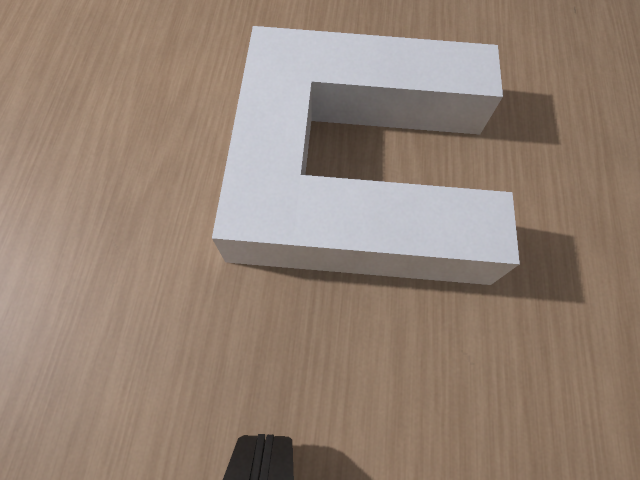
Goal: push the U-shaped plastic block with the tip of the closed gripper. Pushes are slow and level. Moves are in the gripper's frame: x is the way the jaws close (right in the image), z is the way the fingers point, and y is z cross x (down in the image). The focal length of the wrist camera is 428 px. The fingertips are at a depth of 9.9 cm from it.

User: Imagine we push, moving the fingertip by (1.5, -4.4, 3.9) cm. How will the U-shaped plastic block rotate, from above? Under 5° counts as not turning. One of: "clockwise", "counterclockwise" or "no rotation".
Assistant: no rotation

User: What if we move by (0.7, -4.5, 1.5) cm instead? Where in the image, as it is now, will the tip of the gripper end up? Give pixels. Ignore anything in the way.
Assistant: (303, 243)

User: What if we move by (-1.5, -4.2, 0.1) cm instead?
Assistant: (190, 277)

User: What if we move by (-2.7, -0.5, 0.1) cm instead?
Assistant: (147, 422)
